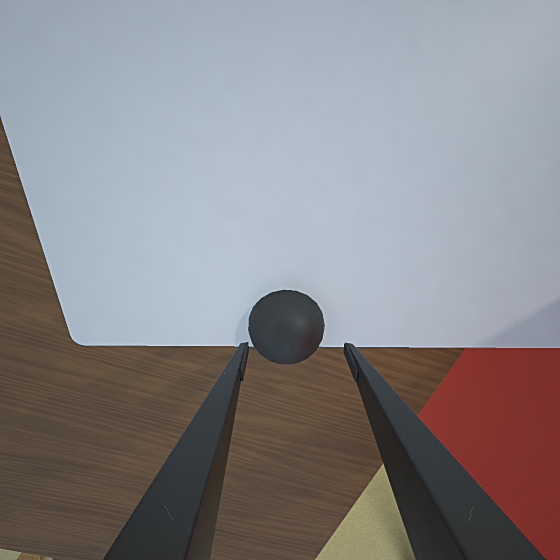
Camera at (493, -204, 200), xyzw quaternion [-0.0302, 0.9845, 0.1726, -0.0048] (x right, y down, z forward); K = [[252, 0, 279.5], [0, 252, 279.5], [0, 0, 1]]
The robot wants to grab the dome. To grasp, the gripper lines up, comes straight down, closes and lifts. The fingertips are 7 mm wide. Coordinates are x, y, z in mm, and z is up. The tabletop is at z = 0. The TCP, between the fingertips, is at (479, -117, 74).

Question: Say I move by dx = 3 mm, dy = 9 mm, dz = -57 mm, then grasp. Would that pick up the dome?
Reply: No

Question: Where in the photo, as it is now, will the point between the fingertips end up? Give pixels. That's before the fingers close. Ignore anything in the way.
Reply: (287, 314)

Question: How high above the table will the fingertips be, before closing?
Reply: 17 mm
